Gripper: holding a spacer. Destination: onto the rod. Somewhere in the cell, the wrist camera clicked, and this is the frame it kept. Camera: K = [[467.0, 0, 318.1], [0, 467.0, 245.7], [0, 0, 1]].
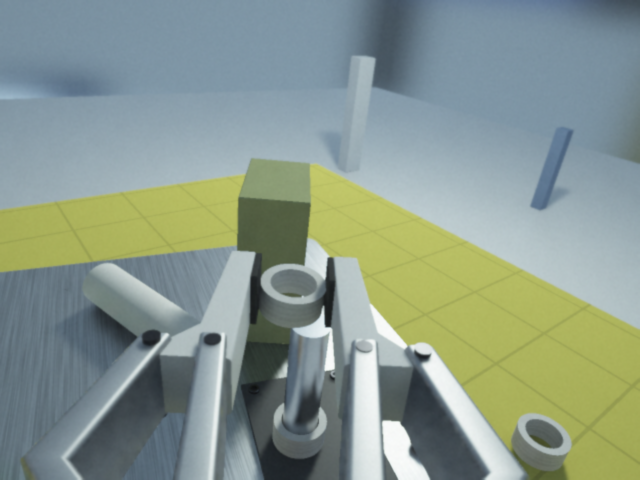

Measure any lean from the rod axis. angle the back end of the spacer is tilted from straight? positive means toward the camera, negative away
+4°
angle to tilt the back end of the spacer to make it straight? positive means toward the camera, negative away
-4°
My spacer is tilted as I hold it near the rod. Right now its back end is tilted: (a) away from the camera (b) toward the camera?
b
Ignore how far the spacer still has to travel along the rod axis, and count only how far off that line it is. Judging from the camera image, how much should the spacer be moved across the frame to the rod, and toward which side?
8 mm toward the right
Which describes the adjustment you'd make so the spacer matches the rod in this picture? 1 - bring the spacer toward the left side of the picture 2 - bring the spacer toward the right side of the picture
2
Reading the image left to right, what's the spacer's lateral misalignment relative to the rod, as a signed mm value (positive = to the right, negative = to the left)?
-8 mm
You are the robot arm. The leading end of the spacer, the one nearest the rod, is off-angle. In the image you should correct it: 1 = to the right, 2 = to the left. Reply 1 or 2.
1
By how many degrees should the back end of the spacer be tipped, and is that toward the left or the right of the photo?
2°, toward the left.
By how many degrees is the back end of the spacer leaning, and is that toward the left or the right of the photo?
2°, toward the right.
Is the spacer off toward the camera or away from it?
toward
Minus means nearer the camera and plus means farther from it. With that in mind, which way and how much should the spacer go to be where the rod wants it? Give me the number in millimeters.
+5 mm
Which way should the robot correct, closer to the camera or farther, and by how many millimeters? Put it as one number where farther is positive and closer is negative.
+5 mm
